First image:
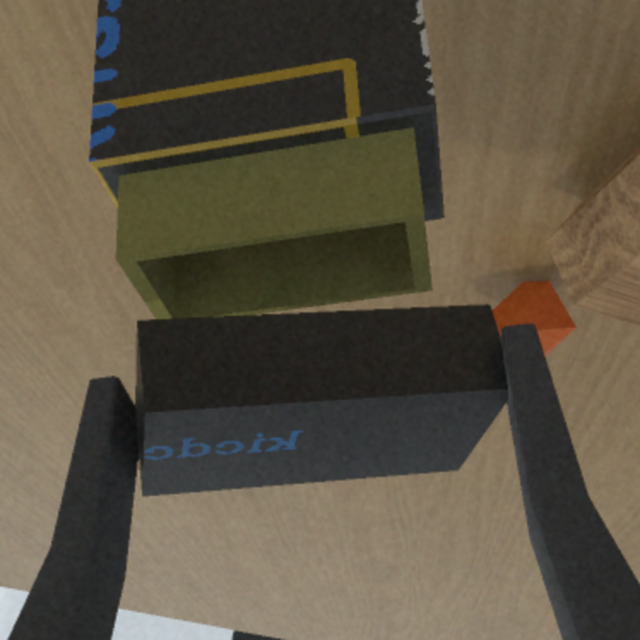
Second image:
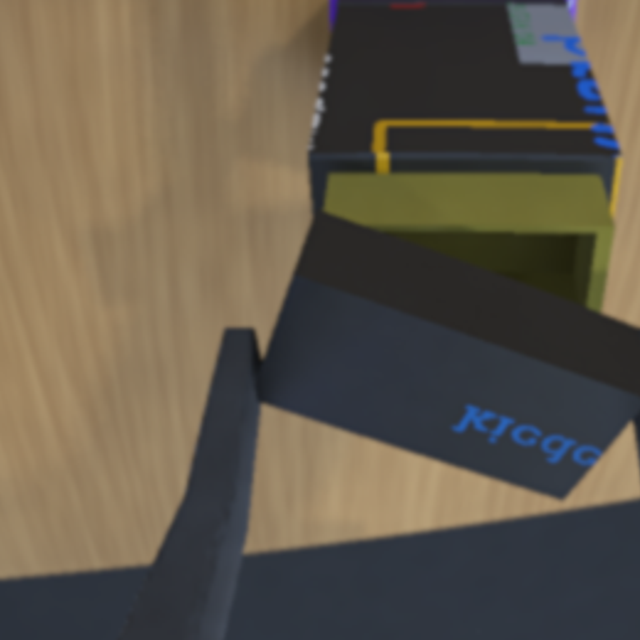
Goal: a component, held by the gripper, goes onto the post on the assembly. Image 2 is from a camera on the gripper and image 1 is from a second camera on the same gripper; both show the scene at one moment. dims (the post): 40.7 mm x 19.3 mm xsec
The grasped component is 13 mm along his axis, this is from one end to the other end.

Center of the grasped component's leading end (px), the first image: [304, 360]
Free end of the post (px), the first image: [280, 275]
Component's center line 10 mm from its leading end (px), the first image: [317, 426]
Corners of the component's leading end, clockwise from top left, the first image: [136, 318], [489, 302], [438, 393], [134, 413]
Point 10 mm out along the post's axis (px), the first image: [283, 339]
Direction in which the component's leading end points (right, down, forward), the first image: [-0.15, -0.87, 0.48]
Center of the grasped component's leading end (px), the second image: [453, 329]
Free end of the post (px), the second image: [467, 280]
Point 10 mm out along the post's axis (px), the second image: [470, 325]
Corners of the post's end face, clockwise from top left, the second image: [321, 225], [615, 226], [598, 331], [329, 330]
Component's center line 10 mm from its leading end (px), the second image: [445, 384]
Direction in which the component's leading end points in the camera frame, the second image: [0.12, -0.72, 0.69]
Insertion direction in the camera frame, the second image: [0.00, -0.69, 0.73]
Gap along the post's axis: 12.6 mm
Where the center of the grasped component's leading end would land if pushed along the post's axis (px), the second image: [450, 271]
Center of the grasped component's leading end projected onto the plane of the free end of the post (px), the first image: [300, 279]
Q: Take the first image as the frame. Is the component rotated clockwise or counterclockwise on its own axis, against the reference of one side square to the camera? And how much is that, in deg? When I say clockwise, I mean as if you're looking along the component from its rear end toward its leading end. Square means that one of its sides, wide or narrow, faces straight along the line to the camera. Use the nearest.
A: Clockwise, 15°
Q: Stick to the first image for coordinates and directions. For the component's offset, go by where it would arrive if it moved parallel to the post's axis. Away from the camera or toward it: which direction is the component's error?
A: Away from the camera.
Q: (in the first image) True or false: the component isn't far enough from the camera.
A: False
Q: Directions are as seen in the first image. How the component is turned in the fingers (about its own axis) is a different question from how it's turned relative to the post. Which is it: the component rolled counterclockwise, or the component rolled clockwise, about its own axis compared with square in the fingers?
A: Clockwise
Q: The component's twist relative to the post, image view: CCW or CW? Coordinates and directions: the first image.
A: CW
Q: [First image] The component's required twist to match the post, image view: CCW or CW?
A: CCW
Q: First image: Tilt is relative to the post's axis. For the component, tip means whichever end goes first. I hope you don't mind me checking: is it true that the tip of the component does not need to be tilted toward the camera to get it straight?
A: No
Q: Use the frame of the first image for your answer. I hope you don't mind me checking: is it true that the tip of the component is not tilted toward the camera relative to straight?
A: Yes
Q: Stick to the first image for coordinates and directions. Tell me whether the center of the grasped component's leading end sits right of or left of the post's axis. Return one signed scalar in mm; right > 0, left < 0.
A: 2.7
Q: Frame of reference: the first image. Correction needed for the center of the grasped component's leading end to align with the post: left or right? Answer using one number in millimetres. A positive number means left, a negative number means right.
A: 2.7
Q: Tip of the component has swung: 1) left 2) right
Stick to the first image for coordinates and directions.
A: 1
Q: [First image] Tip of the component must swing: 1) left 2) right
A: 2
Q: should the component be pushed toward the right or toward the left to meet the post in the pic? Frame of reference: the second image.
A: toward the right
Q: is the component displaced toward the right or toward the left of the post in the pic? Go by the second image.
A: toward the left
